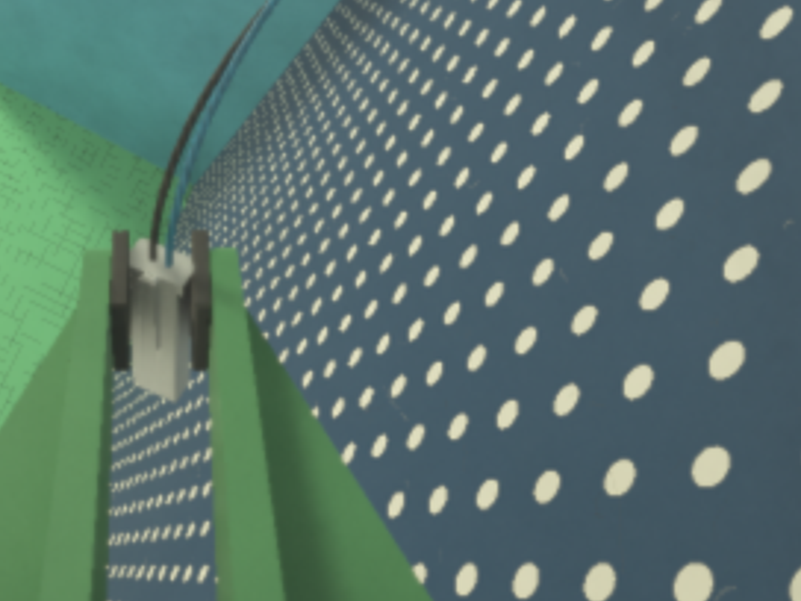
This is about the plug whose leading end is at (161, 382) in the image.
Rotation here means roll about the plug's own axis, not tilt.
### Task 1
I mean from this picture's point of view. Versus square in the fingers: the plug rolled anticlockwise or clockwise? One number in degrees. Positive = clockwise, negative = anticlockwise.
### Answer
29
